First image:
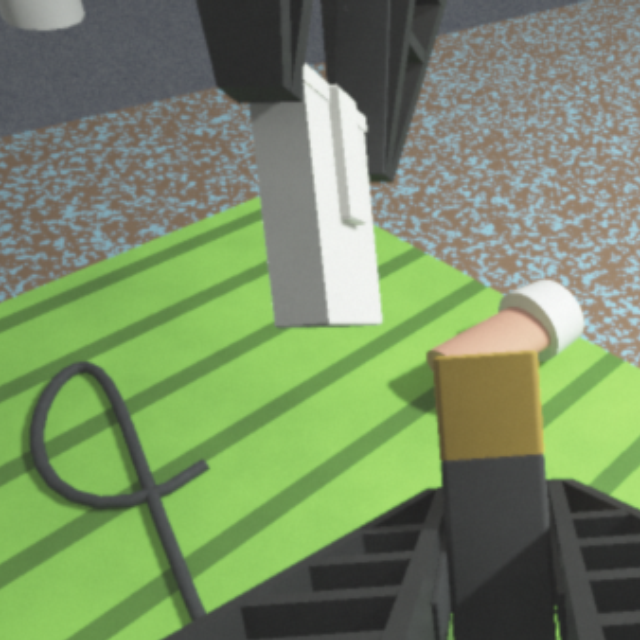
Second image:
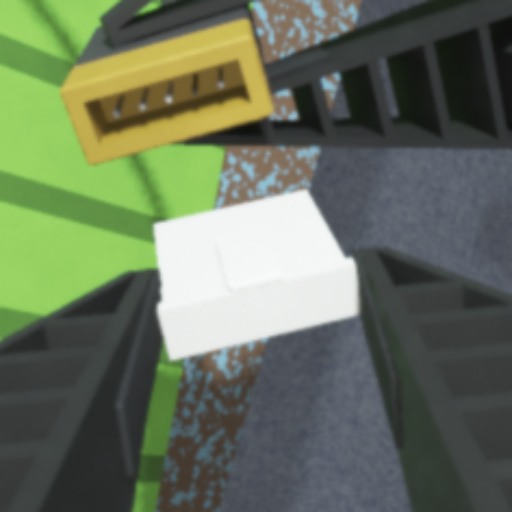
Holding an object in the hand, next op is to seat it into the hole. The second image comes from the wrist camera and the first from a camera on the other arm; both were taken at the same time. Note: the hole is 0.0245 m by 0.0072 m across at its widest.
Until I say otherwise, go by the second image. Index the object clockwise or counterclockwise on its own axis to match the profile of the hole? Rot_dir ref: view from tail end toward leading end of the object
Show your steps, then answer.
Across its leading end, its midline runs from [159, 243] to [309, 209]
Matched to the hole, that would run from [161, 250] to [307, 202]
So it's rolled about 6° clockwise
=> counterclockwise
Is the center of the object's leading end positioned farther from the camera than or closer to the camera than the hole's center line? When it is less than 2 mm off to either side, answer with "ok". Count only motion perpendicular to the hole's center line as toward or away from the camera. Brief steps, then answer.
The second image: leading end at [234, 226], hole at [168, 102]
The first image: leading end at [334, 326], hole at [489, 361]
Let g be the gap along the axis, d the offset away from the second image's camera, and s the offset to the right in the second image
s ≈ 11.0 mm
In the second image it looks 16.8 mm out along the axis: 0.29 g + 0.95 d - 0.13 s = 16.8
In the first image it looks 6.0 mm out along the axis: 1.0 g - 0.03 d + 0.07 s = 6.0
Solving: g = 5.8 mm, d = 17.4 mm
=> farther
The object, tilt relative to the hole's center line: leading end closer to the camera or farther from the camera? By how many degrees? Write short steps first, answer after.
If it were straight, the object would be seen about 24° from end-on
It's seen about 23° from end-on
Its tail end leans 24 - 23 = 1° closer to the camera, so its leading end points farther from the camera
=> farther, 1 degree
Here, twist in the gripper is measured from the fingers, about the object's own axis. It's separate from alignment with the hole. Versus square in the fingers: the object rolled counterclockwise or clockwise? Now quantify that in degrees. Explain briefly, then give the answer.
Across its leading end, its midline runs from [159, 243] to [309, 209]
Square in the fingers, that would run from [157, 237] to [309, 215]
So it's rolled about 5° counterclockwise
=> counterclockwise, 5 degrees
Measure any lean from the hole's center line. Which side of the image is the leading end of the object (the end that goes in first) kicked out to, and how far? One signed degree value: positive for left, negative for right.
6°
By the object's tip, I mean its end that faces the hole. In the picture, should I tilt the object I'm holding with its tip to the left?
No
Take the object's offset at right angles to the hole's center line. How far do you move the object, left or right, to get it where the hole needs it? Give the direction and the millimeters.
11.0 mm left
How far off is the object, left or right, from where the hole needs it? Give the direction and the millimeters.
11.0 mm right
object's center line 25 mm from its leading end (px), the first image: [313, 131]
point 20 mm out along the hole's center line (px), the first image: [478, 217]
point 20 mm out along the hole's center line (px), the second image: [161, 145]
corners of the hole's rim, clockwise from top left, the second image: [82, 102], [238, 58], [251, 103], [99, 146]
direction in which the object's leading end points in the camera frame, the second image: [-0.21, -0.38, 0.90]
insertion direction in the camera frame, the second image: [-0.11, -0.41, 0.91]
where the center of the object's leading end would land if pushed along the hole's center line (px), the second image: [234, 211]
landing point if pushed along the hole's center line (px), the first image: [337, 369]
